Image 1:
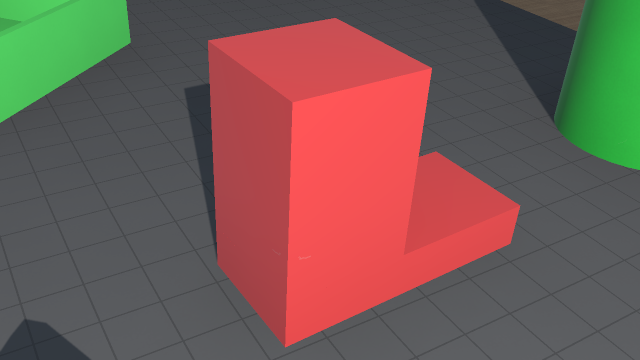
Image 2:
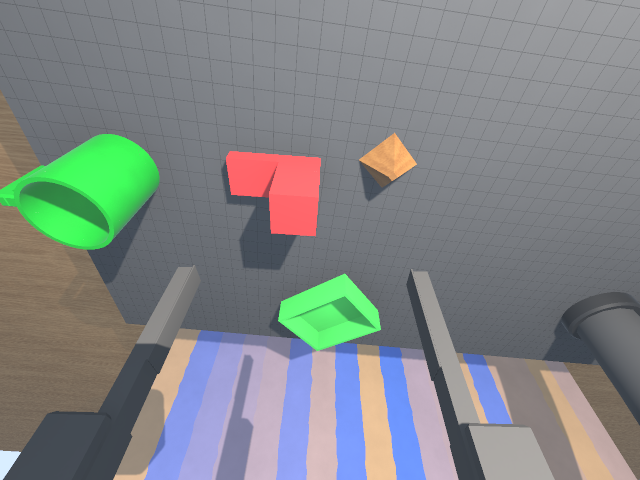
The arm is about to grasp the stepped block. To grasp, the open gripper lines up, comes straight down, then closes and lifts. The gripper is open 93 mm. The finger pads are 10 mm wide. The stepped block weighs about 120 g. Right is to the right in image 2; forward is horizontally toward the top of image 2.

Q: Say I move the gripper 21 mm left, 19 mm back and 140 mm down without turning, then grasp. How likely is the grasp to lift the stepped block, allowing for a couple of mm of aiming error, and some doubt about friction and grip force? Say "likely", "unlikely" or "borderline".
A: unlikely

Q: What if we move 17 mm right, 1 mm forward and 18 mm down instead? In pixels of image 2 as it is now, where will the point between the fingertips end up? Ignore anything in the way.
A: [340, 247]

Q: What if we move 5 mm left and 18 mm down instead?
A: [294, 248]

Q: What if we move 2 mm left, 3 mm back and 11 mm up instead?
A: [296, 299]

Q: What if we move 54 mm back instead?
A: [306, 341]

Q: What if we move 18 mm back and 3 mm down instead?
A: [304, 295]

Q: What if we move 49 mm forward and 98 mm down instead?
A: [311, 95]

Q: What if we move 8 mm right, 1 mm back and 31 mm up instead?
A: [318, 341]

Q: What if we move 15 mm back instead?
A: [303, 296]
